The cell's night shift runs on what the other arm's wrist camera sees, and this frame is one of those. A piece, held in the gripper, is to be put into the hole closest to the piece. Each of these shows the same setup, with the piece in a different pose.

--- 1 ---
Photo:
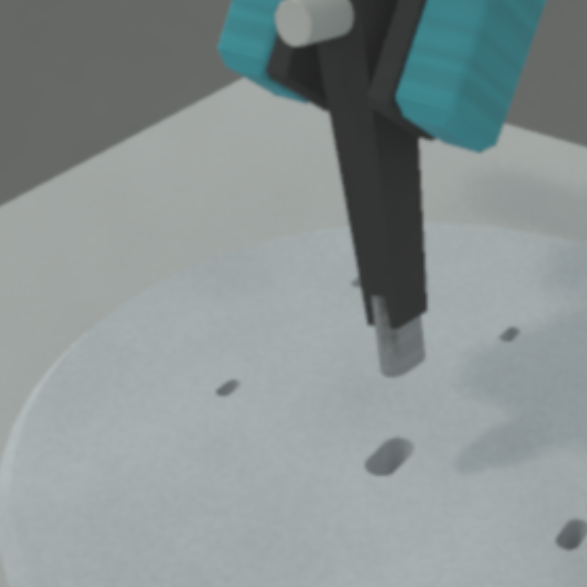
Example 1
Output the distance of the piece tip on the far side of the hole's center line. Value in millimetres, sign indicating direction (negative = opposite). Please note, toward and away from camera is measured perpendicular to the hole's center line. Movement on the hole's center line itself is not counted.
-0.7
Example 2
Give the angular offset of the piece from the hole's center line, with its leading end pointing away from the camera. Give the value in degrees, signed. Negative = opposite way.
-15
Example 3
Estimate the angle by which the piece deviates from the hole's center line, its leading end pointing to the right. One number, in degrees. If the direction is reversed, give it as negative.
8
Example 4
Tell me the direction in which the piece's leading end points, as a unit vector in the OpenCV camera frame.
[0.09, 0.89, 0.44]
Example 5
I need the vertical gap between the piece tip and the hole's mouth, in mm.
11.7

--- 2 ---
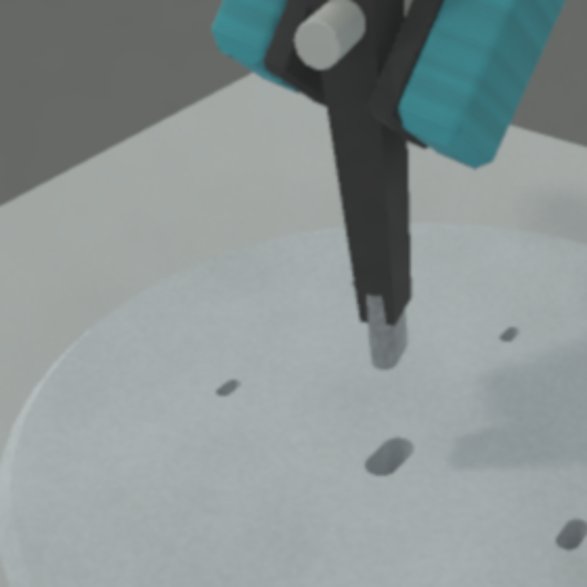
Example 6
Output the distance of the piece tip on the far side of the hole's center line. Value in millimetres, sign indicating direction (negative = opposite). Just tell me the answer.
0.1
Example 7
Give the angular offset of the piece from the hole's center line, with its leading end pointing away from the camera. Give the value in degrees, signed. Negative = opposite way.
-3
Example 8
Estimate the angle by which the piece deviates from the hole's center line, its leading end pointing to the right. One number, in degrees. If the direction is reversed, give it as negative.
5
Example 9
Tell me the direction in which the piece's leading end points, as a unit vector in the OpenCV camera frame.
[0.05, 0.79, 0.61]
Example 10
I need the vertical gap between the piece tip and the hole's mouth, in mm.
12.5

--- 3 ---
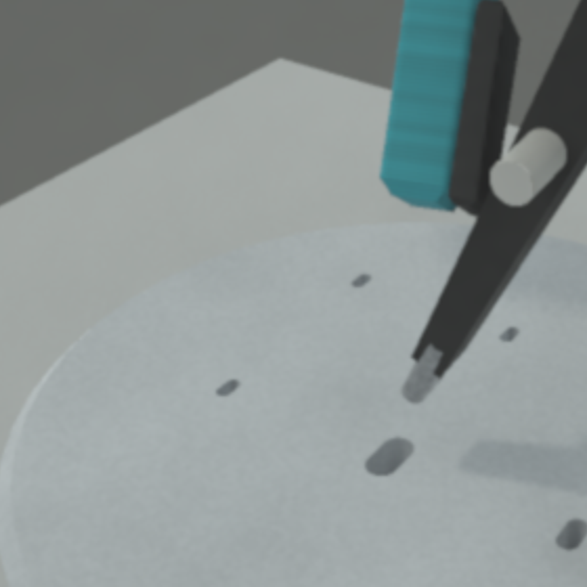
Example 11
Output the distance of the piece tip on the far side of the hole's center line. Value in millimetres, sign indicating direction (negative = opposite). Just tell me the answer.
-0.1
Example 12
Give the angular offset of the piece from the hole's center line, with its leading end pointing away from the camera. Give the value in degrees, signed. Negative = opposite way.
13
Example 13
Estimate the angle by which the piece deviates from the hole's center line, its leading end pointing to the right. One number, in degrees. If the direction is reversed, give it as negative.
-18
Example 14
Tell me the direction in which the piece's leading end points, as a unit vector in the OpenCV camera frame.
[-0.35, 0.55, 0.76]
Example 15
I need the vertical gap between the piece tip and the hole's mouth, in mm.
9.3

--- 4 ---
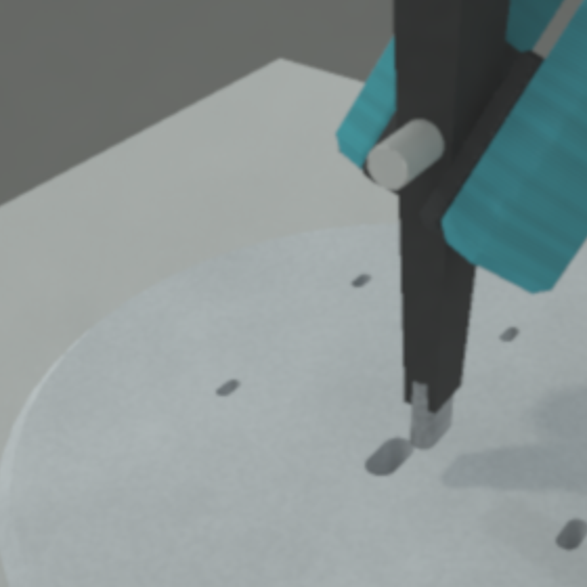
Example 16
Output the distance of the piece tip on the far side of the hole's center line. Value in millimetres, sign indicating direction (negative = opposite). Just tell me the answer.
-2.1
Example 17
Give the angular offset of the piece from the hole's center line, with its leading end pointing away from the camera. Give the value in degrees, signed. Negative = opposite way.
0
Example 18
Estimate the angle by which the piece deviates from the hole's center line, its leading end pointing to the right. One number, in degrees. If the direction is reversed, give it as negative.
0
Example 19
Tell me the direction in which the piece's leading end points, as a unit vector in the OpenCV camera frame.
[-0.04, 0.75, 0.66]
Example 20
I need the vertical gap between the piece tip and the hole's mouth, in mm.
4.9

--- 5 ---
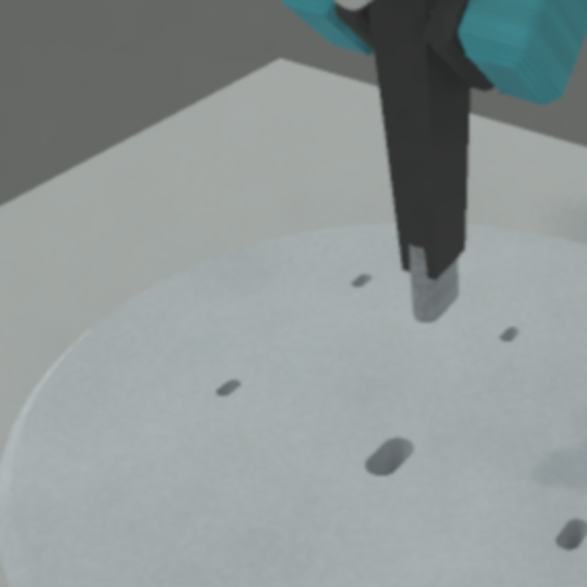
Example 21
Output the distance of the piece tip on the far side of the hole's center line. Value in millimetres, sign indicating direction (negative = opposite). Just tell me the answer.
-2.3
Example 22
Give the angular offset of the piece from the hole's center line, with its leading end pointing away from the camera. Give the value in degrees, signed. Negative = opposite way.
3
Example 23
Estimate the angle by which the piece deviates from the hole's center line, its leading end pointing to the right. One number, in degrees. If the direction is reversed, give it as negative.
5
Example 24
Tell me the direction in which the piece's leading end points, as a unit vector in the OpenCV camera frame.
[0.04, 0.72, 0.70]
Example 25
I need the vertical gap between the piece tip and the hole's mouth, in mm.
19.7

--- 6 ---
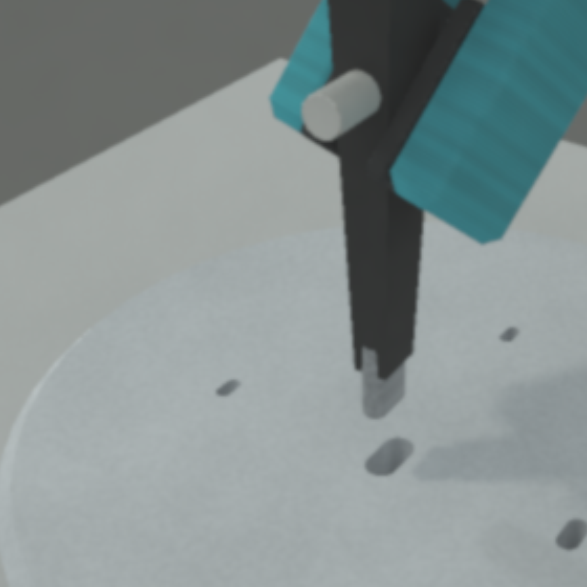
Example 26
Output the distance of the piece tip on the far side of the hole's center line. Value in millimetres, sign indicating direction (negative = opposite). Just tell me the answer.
-1.4
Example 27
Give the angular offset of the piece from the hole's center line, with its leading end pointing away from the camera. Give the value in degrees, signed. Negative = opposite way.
-1
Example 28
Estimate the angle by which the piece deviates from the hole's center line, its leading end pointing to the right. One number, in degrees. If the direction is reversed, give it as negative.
1
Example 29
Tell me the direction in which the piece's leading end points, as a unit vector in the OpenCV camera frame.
[-0.03, 0.77, 0.64]
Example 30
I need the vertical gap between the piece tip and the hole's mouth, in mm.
7.9

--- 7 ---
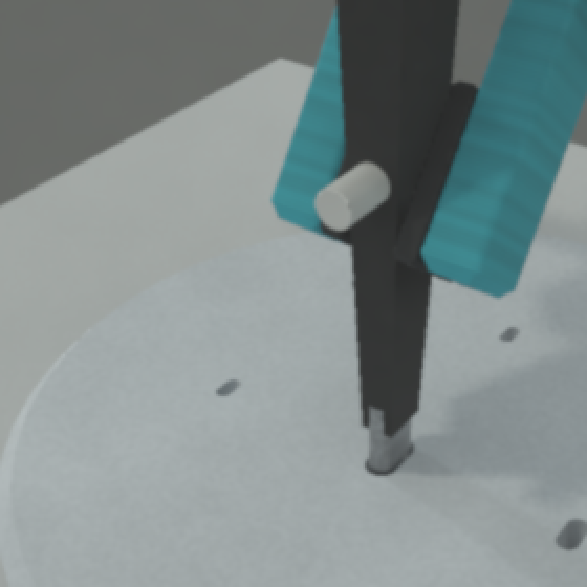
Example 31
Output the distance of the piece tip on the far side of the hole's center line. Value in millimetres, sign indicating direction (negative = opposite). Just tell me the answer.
0.0
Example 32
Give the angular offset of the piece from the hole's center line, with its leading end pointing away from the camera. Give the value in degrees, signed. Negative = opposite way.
0
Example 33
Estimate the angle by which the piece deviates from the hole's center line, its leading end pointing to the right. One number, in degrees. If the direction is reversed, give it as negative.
0
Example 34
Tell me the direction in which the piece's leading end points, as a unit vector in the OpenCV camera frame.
[-0.04, 0.75, 0.66]
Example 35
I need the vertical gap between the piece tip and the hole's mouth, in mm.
0.1

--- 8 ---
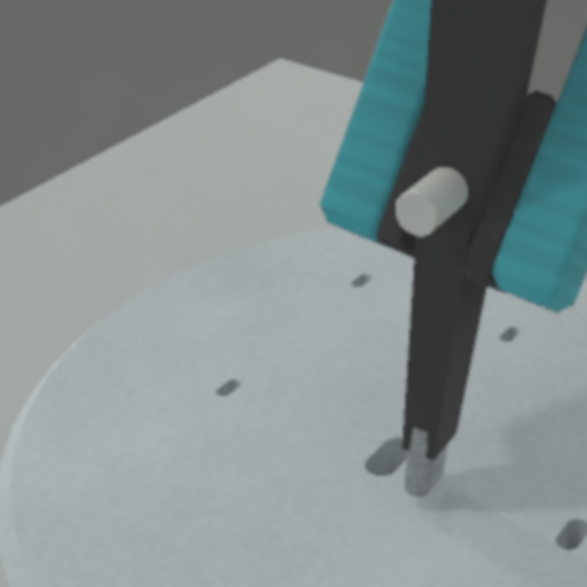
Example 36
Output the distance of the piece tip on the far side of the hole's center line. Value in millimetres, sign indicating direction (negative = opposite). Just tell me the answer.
-5.4
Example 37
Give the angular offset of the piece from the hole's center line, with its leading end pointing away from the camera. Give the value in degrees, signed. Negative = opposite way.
-3
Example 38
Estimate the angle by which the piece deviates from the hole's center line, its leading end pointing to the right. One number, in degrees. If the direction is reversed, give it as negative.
-4
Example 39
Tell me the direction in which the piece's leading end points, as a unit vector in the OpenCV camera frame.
[-0.11, 0.78, 0.61]
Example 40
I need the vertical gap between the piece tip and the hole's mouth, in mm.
1.8
